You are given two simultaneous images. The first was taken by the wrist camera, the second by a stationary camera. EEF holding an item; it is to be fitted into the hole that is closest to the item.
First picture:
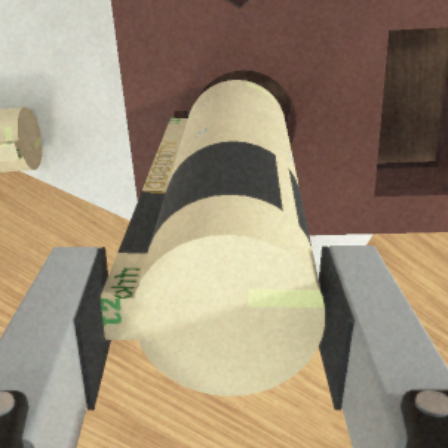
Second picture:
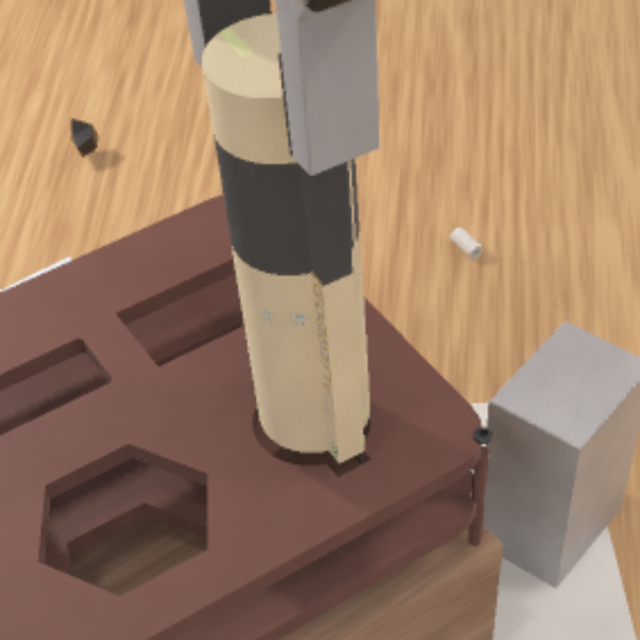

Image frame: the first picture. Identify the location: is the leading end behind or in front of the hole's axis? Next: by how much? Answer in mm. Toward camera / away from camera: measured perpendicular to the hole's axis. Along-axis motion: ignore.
0.4 mm behind
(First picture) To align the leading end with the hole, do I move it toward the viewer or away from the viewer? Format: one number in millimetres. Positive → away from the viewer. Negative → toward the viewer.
-0.4
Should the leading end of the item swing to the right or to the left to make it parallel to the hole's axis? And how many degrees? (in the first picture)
1° right
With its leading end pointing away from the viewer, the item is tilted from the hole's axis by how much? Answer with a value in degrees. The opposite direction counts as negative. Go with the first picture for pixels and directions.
1
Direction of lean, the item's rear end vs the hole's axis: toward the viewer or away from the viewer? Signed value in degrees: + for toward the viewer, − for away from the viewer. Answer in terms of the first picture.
1
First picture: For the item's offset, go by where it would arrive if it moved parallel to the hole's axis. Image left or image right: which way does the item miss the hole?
Image left
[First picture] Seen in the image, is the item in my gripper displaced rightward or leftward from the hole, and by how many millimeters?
Leftward, 2.5 mm
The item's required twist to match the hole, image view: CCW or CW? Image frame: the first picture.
CCW
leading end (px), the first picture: [236, 131]
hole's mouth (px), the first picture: [242, 125]
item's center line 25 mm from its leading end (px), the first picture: [235, 151]
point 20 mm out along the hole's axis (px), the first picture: [241, 141]
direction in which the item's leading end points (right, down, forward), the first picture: [0.05, -0.52, 0.85]
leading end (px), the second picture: [314, 410]
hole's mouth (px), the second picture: [311, 419]
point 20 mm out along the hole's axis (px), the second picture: [308, 379]
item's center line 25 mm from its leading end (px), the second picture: [308, 357]
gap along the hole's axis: 6.9 mm
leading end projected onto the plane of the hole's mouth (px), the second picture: [315, 423]
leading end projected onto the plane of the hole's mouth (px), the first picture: [236, 126]
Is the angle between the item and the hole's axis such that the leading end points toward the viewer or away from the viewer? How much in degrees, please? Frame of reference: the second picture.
1° toward
